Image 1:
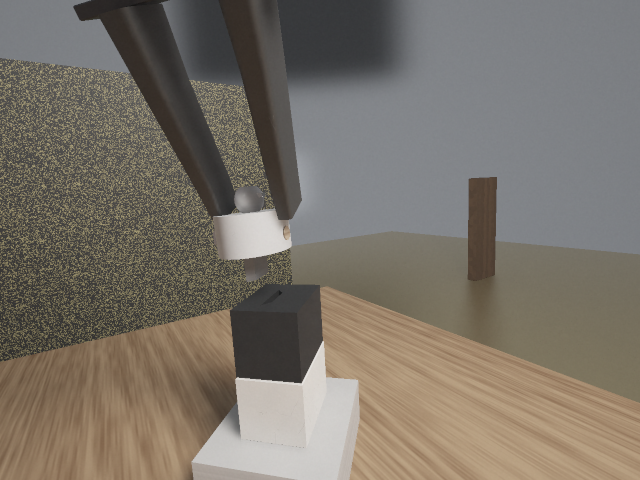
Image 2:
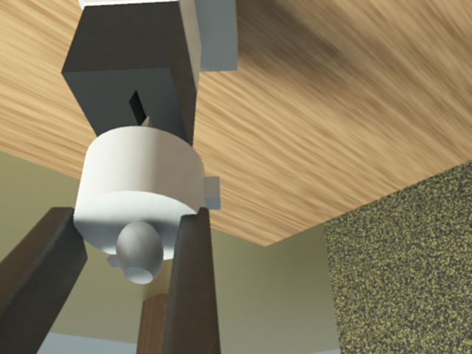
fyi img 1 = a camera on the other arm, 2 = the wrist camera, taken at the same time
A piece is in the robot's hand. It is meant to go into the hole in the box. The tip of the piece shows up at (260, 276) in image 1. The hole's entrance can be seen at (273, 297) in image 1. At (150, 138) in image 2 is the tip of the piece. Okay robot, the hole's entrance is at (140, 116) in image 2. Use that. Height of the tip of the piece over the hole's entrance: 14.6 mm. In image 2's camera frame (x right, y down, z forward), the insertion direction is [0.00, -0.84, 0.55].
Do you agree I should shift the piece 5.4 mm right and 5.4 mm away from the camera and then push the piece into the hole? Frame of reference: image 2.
Not yet. That move goes the wrong way. Tilt the piece's rear end 2.7° left, pivoting on its tip. Roll it 3.3° counterclockwise, as seen from its rear end. Move the piece 5.4 mm left and 5.4 mm away from the camera. Then slide it straight in.
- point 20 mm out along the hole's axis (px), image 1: (271, 266)
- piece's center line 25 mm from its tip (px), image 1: (254, 237)
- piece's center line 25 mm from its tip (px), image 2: (146, 191)
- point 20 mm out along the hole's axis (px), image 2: (134, 154)
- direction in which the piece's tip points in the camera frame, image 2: [-0.05, -0.83, 0.55]
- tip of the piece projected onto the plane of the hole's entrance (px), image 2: (155, 111)
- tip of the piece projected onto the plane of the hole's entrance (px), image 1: (261, 298)
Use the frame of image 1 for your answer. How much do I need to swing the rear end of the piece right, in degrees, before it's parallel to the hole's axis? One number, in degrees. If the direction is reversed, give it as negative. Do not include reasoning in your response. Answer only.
2.8
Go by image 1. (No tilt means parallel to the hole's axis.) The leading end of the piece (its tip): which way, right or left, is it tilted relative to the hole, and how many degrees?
Right, 2.8°
